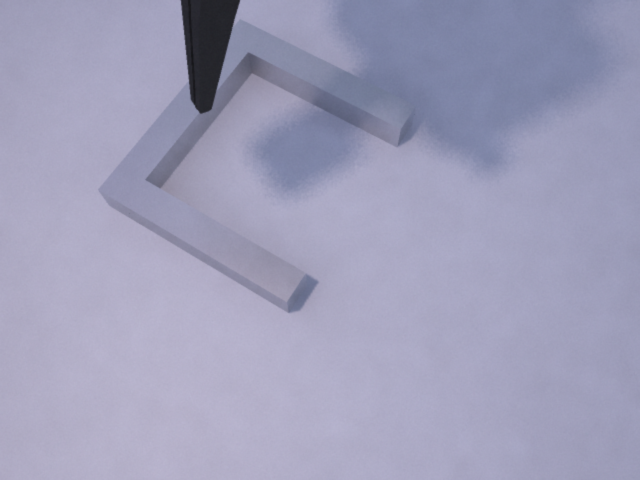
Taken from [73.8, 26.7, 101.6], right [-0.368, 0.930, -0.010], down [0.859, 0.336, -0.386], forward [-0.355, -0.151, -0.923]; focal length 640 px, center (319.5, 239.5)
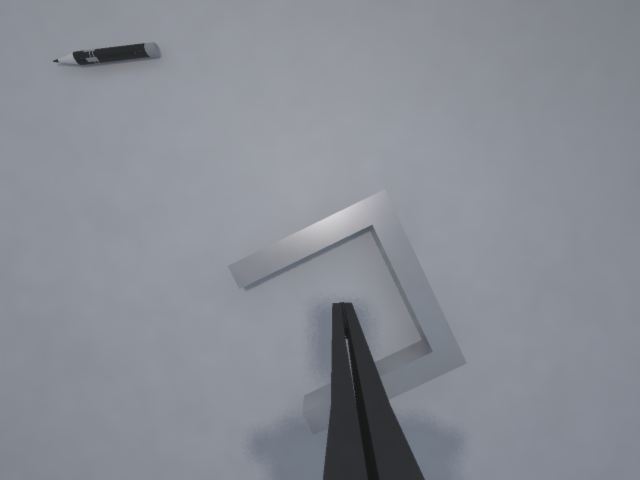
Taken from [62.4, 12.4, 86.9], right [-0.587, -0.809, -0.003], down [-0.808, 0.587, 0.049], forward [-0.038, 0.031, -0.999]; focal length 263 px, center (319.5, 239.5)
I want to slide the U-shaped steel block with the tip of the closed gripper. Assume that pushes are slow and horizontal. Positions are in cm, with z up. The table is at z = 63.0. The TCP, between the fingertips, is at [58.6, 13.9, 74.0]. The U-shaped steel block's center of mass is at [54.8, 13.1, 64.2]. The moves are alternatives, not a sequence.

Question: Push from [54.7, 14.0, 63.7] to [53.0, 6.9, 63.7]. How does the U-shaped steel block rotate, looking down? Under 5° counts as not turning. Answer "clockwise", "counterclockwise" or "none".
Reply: none

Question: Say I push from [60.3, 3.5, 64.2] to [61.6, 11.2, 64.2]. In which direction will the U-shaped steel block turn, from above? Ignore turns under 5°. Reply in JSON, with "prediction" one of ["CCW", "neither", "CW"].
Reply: {"prediction": "CCW"}

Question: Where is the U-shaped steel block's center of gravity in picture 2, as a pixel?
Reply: [365, 301]

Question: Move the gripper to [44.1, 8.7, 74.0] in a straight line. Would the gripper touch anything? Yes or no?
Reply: No

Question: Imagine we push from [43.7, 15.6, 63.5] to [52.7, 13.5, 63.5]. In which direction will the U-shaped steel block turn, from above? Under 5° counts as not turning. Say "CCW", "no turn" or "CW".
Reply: no turn

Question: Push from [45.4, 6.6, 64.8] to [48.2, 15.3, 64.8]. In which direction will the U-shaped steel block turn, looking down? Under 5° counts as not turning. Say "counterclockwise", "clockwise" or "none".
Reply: clockwise

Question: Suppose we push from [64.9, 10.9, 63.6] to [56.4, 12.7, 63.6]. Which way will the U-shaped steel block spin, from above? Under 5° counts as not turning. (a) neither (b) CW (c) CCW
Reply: a

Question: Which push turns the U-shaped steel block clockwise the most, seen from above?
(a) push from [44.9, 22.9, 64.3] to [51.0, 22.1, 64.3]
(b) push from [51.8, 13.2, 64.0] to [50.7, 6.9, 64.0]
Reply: (a)

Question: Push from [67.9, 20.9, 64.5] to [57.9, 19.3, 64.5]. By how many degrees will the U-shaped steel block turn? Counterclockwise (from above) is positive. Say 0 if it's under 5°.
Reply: 22

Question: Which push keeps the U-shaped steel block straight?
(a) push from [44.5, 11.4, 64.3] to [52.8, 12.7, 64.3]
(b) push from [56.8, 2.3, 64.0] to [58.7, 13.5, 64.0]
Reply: (a)

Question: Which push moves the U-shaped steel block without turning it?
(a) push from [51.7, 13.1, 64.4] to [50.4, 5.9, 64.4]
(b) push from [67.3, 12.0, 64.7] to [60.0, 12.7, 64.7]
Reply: (b)

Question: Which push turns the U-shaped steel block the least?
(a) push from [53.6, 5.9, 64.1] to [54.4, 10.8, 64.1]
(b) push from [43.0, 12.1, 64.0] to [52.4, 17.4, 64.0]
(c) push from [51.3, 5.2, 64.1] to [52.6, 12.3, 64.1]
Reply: (a)
